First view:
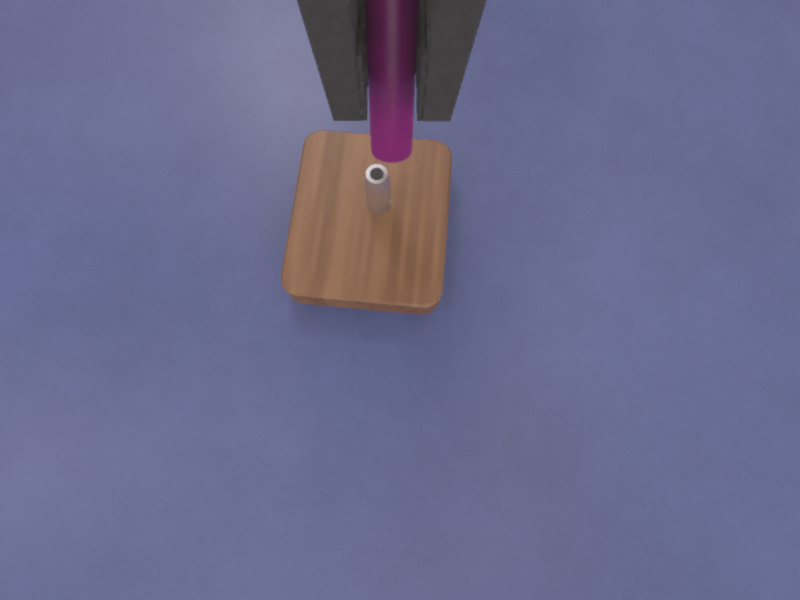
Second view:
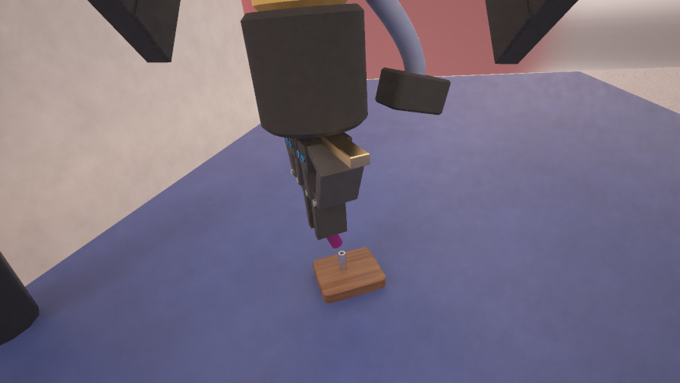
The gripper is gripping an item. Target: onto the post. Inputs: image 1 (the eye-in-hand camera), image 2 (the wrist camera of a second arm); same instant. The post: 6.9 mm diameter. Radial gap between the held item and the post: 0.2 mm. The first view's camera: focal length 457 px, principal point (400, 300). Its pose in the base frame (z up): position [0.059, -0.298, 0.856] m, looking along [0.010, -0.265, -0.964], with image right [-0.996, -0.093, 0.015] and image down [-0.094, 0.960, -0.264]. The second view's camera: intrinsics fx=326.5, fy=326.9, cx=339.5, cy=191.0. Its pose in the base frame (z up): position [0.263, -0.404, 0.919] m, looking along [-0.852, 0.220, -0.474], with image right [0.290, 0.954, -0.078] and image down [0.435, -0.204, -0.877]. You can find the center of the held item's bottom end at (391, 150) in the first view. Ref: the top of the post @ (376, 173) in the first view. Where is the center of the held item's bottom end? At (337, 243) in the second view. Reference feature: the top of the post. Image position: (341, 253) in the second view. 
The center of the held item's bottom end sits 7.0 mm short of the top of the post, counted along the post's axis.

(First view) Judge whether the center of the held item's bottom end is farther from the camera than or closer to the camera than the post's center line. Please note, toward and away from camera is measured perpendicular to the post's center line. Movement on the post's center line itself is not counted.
Farther
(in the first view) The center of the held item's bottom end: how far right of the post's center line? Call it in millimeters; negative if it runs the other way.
+3.6
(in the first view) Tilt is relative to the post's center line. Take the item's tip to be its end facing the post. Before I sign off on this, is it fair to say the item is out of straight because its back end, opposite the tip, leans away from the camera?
Yes
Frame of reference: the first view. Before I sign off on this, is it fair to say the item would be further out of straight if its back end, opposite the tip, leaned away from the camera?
Yes
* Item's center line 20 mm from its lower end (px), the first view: (391, 62)
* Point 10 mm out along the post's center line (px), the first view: (375, 149)
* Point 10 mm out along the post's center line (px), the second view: (340, 242)
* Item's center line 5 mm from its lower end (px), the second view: (334, 239)
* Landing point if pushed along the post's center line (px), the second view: (337, 251)
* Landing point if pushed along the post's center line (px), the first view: (391, 167)
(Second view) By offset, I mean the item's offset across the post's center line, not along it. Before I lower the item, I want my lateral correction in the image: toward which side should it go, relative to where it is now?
The right.
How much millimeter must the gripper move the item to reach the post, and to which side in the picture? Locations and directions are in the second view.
2.9 mm to the right
